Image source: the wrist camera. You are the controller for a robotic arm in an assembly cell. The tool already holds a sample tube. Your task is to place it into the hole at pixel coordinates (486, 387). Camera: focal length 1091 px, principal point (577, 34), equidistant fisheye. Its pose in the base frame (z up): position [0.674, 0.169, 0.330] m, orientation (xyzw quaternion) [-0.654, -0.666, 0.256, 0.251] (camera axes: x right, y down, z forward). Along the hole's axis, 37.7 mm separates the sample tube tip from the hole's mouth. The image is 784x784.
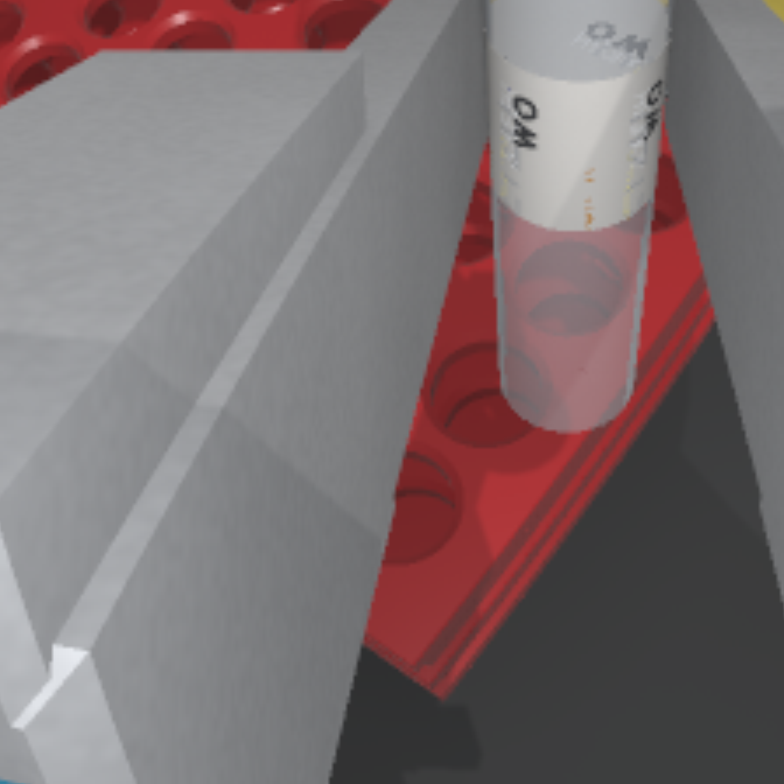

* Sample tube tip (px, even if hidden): (567, 379)
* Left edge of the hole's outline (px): (430, 392)
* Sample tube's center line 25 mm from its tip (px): (569, 289)
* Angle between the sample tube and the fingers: 64°
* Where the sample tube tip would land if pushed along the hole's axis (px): (568, 453)
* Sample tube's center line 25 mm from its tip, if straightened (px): (565, 314)
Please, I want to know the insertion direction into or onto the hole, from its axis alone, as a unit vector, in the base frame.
[0.00, 0.00, -1.00]
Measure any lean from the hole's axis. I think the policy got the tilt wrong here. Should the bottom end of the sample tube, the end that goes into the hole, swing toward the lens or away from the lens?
away
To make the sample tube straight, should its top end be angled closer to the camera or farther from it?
It should be angled closer to the camera.
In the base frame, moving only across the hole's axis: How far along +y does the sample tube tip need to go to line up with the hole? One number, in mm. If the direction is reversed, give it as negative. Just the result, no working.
-18
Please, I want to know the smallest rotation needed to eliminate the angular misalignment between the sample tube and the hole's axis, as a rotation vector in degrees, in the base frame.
[1, 11, 0]
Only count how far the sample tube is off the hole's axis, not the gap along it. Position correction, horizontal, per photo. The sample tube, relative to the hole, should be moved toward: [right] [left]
Left
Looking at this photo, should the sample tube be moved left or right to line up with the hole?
It should be moved left.
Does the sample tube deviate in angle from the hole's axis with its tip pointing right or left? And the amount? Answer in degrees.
3° left
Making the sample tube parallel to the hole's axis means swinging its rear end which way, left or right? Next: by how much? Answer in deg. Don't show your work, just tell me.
3° left
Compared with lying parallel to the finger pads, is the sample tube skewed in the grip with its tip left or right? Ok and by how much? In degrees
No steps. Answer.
1° left
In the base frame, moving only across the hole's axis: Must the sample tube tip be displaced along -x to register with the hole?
Yes
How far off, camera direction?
17 mm too close to the camera.
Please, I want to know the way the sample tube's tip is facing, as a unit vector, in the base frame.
[0.18, -0.02, -0.98]
